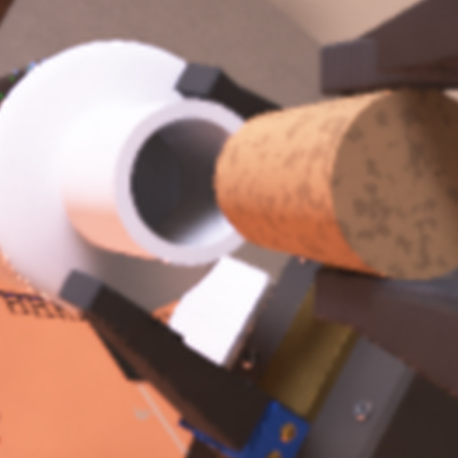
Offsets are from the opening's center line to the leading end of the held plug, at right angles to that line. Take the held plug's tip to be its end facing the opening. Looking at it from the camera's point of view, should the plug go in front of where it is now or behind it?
front
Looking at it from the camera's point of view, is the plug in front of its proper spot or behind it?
behind
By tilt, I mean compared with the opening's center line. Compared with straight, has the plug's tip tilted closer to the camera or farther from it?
Closer to the camera.
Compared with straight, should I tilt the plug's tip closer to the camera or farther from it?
Farther from the camera.
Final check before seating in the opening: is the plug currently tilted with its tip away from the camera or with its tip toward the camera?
It is tilted with its tip 2° toward the camera.
